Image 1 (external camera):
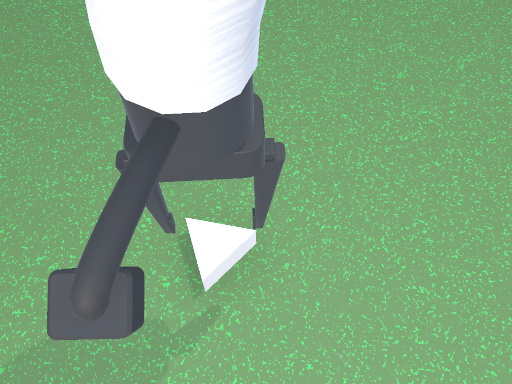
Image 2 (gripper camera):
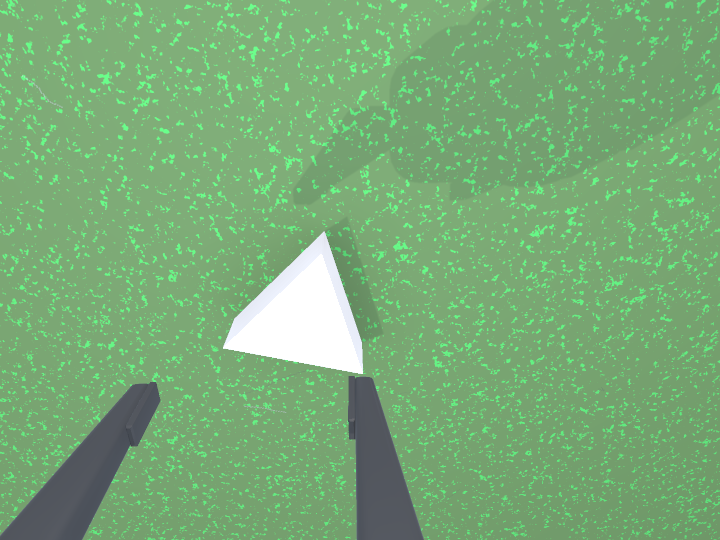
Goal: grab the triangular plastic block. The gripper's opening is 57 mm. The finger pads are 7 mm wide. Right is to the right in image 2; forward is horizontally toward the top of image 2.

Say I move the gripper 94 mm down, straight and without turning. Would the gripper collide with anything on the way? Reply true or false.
false

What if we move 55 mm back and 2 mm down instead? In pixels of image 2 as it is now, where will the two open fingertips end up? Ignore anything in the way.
(186, 515) and (350, 510)

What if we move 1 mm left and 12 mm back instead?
(160, 422) and (344, 416)

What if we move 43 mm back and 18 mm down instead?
(194, 454) and (350, 449)

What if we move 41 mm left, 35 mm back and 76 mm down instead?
(135, 349) and (259, 345)
